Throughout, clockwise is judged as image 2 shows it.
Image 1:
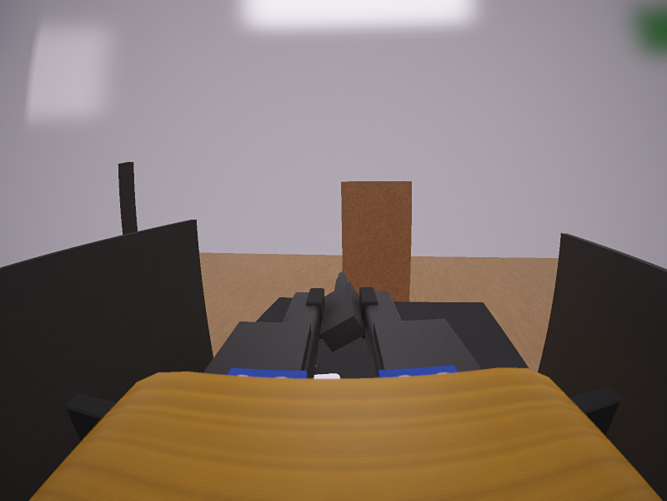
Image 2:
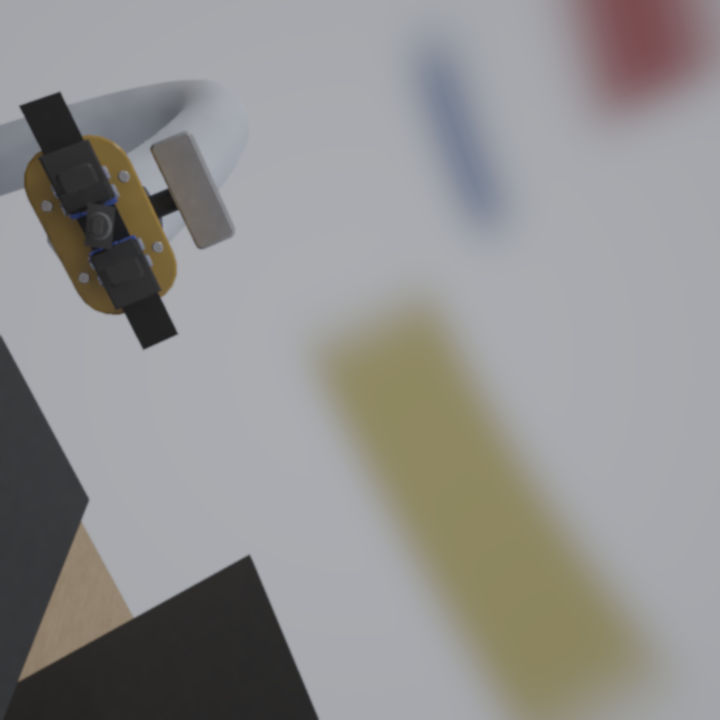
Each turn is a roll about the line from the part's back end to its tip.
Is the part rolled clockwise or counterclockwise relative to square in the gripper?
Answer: clockwise

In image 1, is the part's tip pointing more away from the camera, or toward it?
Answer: away

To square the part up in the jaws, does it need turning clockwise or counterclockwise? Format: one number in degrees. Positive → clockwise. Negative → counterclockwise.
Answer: -30.8
